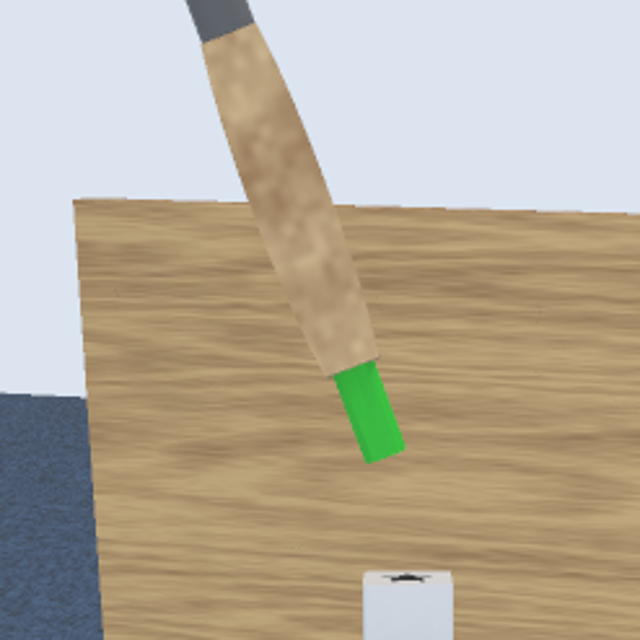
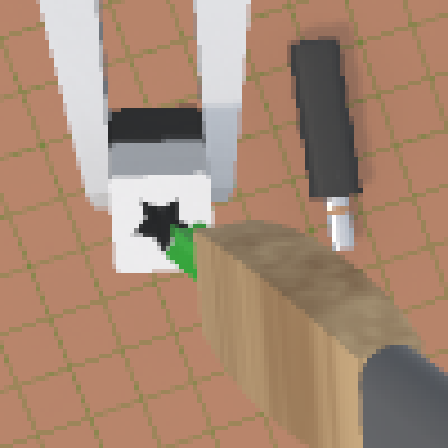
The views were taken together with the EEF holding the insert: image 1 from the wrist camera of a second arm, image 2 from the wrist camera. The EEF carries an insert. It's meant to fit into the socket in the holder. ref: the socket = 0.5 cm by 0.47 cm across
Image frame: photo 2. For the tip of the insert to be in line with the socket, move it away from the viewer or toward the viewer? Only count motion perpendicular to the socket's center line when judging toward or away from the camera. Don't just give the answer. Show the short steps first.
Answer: Photo 2: leading end at (186, 242), socket at (162, 223)
Photo 1: leading end at (386, 457), socket at (407, 577)
Let g be the gap along the axis, d the offset away from photo 2's camera, and s the offset to the right in photo 2
s ≈ 2.0 mm
In photo 2 it looks 1.7 mm out along the axis: 0.32 g + 0.95 d - 0.01 s = 1.7
In photo 1 it looks 12.1 mm out along the axis: 0.99 g + 0.15 d = 12.1
Solving: g = 12.6 mm, d = -2.4 mm
Answer: Away
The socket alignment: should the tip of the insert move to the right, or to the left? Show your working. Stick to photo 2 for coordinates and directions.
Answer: Leading end at (186, 242), socket at (162, 223)
Gap along the axis ≈ 12.6 mm
Pushed straight in, it lands at (182, 197)
Its miss has a component of 22.1 px to the right
Scale that way ≈ 11.02 px/mm
Offset = 22.1 / 11.02 = 2.0 mm
Answer: Left
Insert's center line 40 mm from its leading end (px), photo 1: (238, 58)
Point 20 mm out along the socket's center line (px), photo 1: (406, 381)
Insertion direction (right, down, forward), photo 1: [0.01, 0.98, 0.19]
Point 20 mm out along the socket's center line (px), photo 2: (166, 299)
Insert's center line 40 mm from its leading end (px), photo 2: (387, 401)
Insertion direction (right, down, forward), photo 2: [-0.24, -0.41, 0.88]
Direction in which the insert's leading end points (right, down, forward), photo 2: [-0.55, -0.36, 0.75]
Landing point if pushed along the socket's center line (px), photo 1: (387, 581)
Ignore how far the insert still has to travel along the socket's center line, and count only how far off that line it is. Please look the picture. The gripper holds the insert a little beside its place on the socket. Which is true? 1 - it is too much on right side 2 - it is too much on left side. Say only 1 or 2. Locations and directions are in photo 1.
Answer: 2
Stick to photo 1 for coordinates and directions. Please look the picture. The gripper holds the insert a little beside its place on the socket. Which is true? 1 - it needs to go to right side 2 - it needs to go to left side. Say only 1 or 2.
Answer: 1
